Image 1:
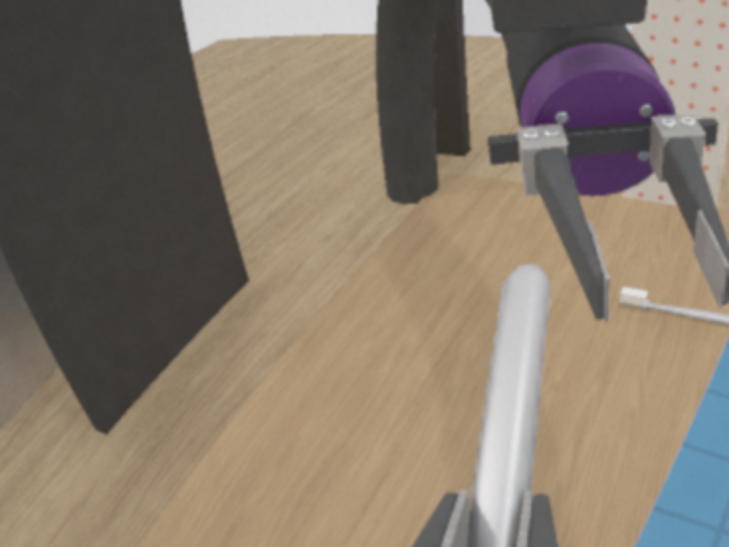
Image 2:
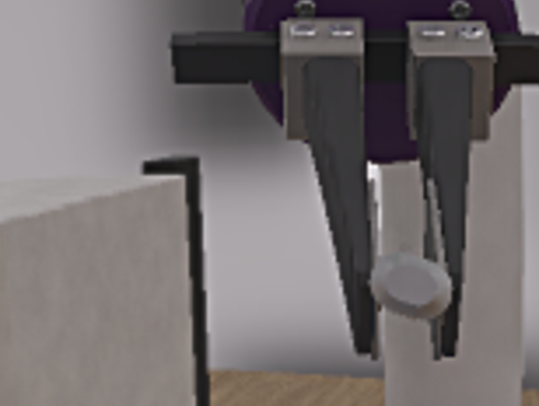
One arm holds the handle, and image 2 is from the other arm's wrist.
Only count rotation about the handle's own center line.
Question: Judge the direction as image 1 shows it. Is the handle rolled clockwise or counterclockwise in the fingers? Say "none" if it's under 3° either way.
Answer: counterclockwise
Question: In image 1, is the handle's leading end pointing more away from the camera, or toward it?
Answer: away
